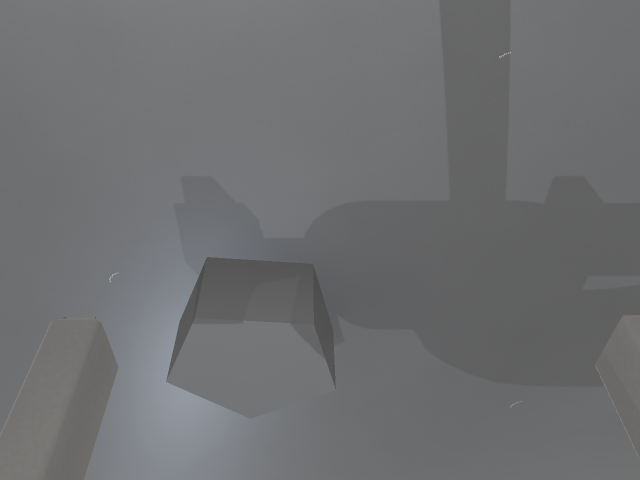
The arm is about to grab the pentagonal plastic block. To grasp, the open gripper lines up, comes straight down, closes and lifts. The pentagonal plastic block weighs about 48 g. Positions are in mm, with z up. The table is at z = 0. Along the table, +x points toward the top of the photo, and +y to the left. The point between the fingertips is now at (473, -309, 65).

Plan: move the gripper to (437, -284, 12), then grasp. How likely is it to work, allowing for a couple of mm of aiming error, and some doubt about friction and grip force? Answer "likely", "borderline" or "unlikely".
borderline

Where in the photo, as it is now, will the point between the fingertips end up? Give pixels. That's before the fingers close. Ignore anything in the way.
(260, 275)

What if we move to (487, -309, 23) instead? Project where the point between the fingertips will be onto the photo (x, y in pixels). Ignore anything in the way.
(350, 153)

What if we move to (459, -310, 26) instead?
(351, 251)
